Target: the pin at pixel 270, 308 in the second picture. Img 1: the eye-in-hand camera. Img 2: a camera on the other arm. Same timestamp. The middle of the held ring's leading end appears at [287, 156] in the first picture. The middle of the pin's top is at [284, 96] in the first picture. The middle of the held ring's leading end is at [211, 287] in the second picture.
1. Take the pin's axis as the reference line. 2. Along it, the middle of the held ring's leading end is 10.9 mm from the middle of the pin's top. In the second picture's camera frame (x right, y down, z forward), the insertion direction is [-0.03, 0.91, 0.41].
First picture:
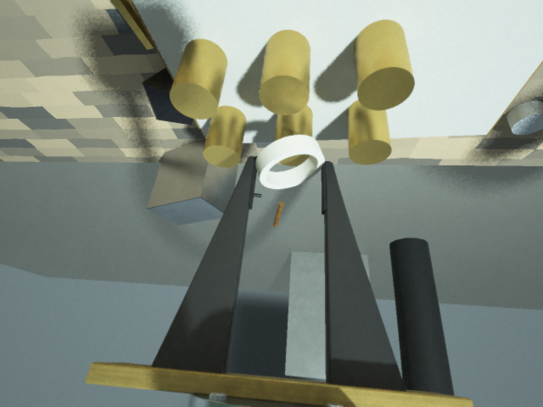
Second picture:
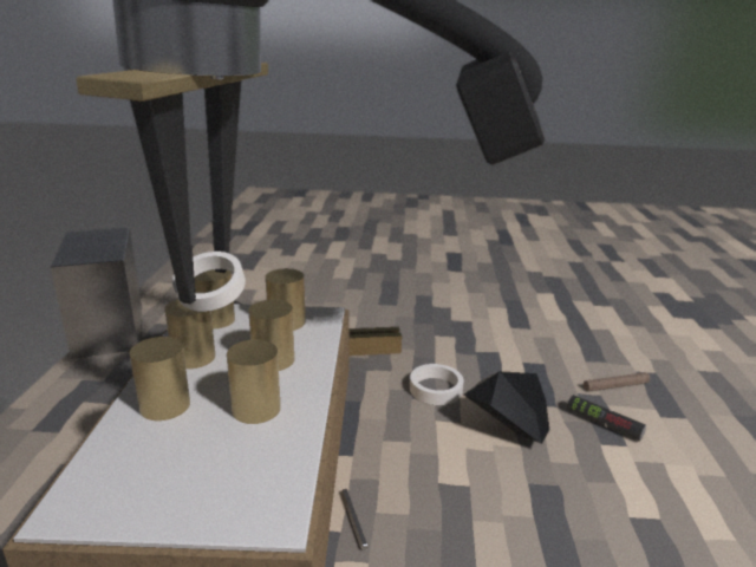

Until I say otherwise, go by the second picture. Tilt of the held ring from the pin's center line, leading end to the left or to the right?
right

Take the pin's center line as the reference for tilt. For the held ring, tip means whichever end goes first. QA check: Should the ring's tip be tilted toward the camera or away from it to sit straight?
The tip should be tilted 18° toward the camera.

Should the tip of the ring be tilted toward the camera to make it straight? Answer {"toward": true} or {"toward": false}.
{"toward": true}

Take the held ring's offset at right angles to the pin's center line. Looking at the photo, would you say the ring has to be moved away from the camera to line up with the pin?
No

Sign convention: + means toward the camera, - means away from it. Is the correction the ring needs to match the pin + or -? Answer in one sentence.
The correction is +.
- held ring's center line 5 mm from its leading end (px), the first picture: [290, 164]
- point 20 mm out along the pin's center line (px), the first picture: [281, 131]
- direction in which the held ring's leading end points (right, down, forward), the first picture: [-0.27, -0.87, 0.41]
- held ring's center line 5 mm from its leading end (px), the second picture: [209, 279]
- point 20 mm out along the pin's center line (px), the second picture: [268, 273]
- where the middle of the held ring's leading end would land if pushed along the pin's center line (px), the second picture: [213, 306]
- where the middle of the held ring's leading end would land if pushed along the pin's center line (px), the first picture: [288, 140]
